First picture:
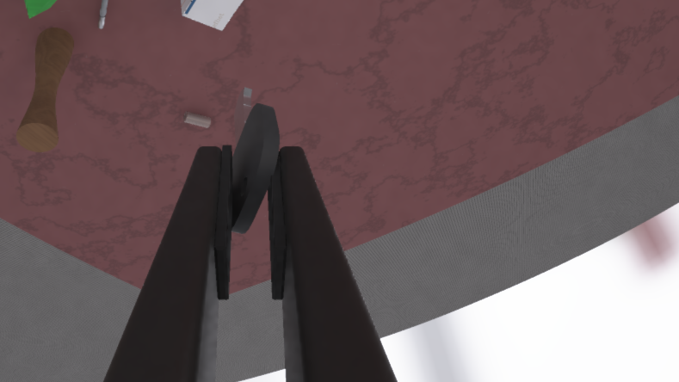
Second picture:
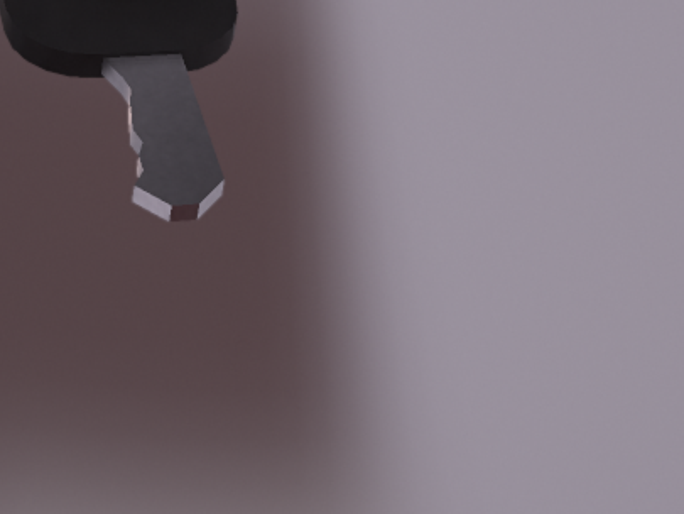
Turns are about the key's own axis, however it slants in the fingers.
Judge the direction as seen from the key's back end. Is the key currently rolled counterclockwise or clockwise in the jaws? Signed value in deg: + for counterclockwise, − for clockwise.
-19
